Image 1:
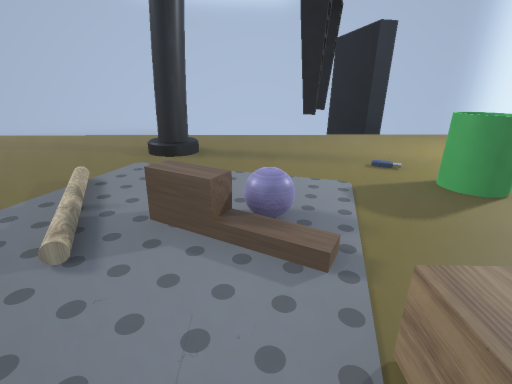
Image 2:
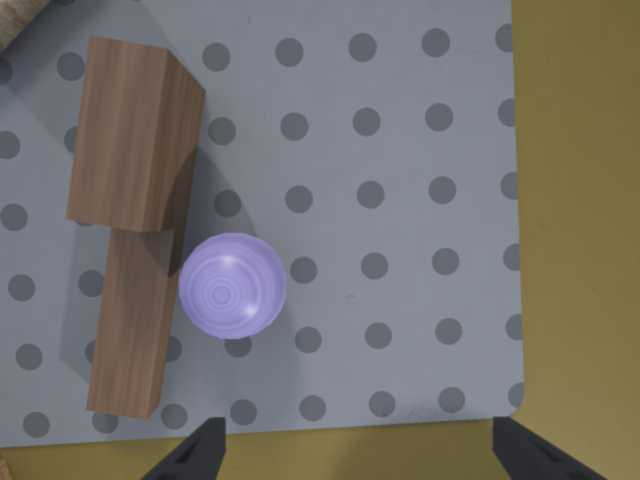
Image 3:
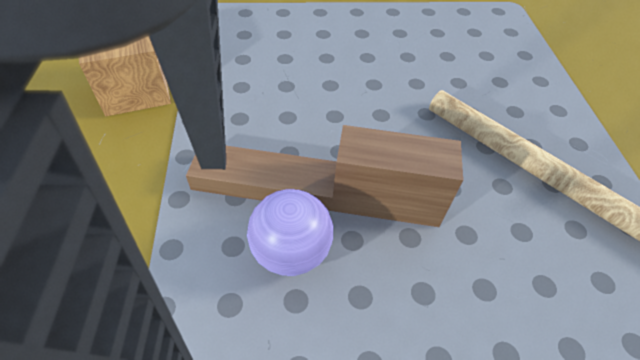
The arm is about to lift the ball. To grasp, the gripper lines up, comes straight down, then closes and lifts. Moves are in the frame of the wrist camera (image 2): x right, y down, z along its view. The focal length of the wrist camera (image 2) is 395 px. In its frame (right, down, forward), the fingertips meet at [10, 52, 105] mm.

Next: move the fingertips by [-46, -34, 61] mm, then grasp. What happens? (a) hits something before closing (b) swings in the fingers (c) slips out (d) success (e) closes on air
d
